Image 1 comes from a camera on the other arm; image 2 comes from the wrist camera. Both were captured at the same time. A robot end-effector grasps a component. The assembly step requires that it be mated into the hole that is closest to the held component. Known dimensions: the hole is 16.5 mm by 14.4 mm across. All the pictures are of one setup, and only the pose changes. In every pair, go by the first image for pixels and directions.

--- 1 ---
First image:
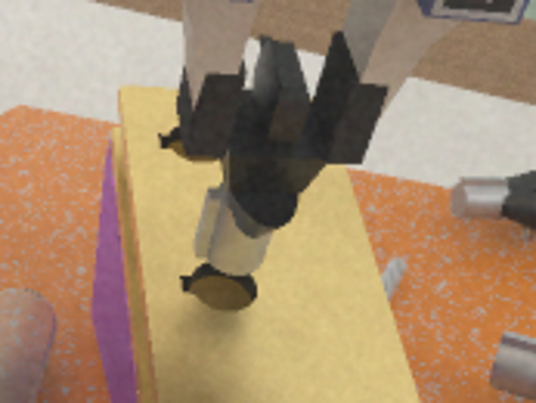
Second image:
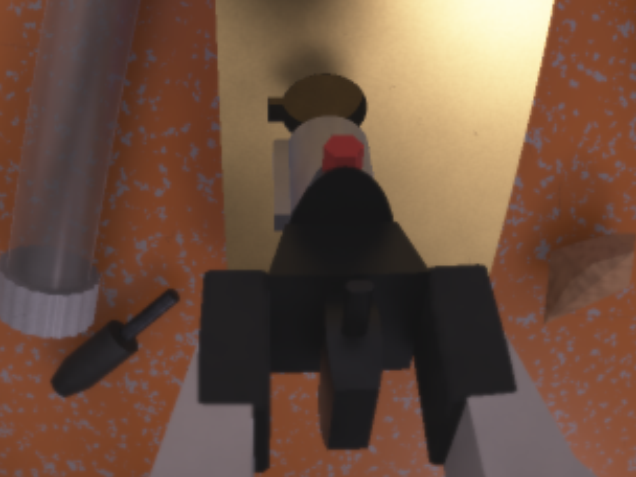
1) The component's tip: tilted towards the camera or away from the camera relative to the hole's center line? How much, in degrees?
0.0°
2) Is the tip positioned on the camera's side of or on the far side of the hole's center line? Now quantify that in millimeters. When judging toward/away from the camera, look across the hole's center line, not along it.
0 mm
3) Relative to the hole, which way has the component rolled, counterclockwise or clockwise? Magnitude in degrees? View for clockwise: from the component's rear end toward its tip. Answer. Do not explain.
0.0°
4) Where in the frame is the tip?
x=233, y=253
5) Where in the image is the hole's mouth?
x=224, y=285
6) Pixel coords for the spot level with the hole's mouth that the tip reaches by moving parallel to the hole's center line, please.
x=224, y=285

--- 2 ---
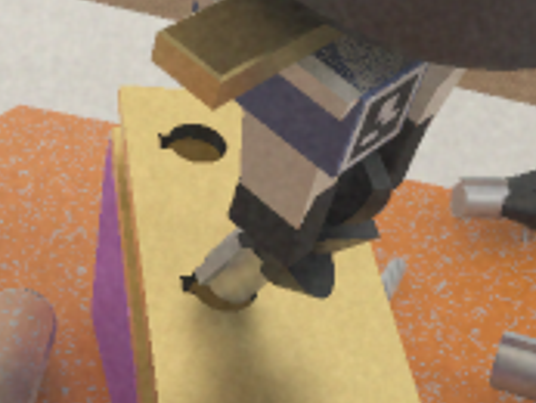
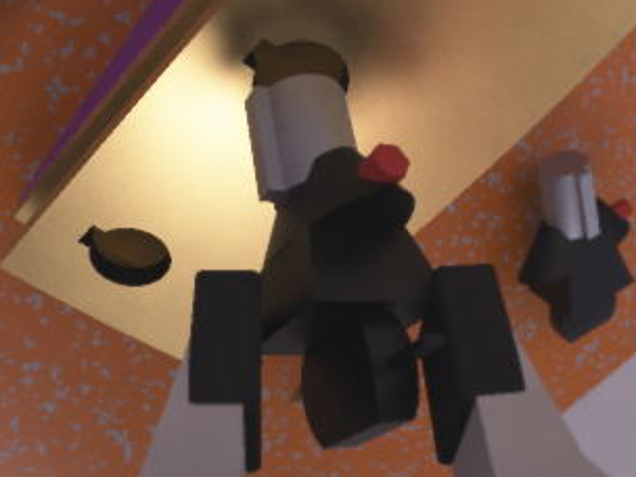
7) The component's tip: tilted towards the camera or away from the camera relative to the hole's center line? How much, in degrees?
7.0° away
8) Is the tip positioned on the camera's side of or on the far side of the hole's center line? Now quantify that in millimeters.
0 mm
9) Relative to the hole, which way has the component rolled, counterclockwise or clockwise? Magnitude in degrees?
17.7° counterclockwise
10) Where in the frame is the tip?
x=228, y=275
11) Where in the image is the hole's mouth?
x=224, y=285
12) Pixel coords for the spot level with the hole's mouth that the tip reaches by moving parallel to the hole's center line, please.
x=224, y=287

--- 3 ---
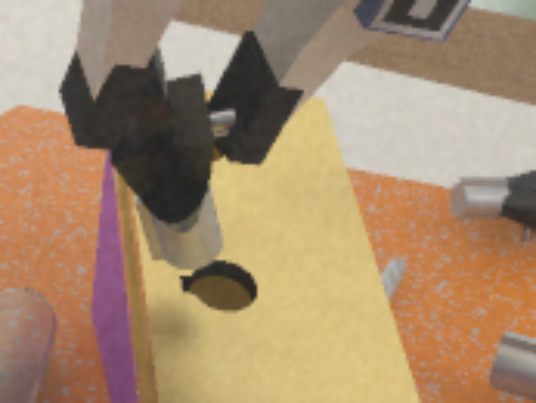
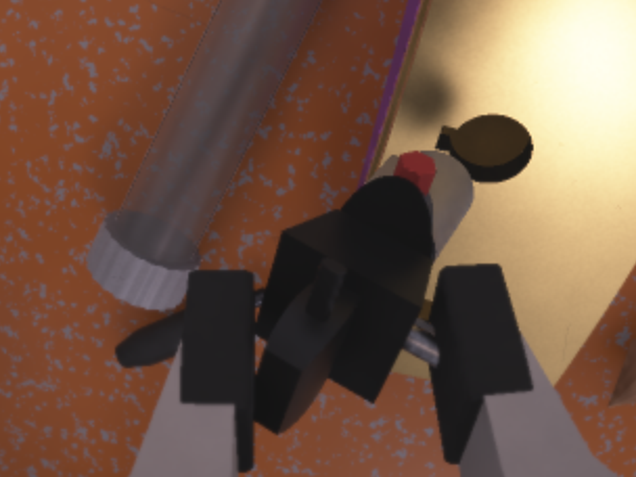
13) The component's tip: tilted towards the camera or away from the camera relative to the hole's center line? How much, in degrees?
5.8° away
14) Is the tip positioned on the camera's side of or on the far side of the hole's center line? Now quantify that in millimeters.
4 mm to the camera's side
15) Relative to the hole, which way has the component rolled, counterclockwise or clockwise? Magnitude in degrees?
0.5° clockwise
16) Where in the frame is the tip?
x=192, y=247
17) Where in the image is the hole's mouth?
x=224, y=285
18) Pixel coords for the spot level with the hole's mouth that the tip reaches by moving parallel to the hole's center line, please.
x=182, y=286
